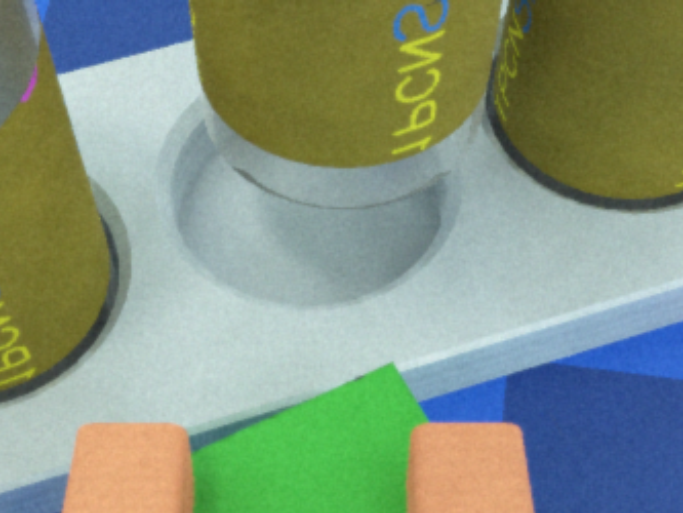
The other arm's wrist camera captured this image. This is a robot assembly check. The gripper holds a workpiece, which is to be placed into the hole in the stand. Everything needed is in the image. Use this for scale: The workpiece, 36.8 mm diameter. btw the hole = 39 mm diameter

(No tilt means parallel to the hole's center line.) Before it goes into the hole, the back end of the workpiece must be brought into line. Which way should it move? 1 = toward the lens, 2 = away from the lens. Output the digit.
1
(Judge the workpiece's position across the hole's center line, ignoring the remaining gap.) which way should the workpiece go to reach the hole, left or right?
left
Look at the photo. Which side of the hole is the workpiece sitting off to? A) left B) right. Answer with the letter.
B
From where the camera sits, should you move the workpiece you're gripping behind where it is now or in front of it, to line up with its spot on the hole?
In front
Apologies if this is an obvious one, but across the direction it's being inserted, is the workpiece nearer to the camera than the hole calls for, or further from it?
further
